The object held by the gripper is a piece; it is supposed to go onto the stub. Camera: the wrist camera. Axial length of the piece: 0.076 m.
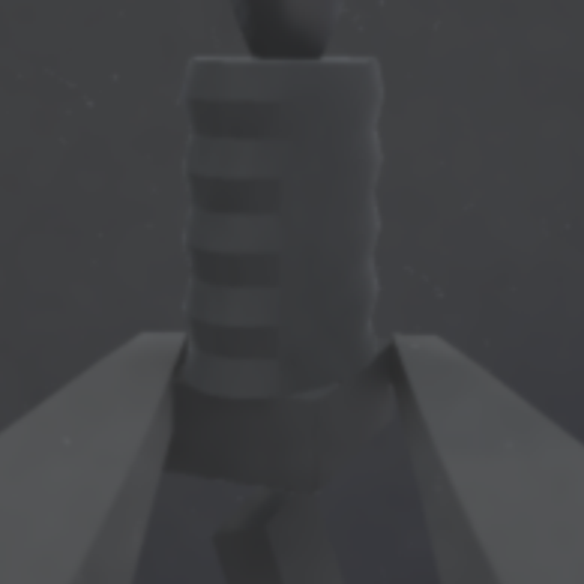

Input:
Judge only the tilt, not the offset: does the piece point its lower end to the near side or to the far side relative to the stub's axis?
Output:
Far side
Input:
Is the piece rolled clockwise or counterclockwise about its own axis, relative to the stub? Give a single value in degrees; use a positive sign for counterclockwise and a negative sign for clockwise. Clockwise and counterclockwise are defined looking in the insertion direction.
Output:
-2
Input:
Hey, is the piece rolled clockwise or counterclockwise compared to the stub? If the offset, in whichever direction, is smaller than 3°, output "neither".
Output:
neither
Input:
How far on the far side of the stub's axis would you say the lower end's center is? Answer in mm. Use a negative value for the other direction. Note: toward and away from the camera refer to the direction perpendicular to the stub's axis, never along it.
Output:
-6.5
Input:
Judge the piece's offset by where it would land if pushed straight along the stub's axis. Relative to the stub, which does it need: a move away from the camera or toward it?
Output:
away
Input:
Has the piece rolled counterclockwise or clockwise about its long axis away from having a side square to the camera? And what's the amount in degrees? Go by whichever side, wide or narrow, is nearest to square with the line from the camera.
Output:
Clockwise, 21°
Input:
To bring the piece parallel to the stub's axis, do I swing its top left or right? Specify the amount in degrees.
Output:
Left, 17°
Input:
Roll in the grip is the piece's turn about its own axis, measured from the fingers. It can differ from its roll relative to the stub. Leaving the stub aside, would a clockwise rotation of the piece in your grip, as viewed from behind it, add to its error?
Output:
Yes
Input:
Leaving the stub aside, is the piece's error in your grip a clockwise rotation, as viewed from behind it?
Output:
Yes
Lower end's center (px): (283, 444)
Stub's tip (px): (262, 504)
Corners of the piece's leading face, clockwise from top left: (156, 472), (255, 402), (393, 420), (317, 496)
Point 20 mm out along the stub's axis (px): (213, 354)
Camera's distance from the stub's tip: 15.4 cm
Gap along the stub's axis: 8.0 mm
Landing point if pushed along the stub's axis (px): (302, 506)
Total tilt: 19°
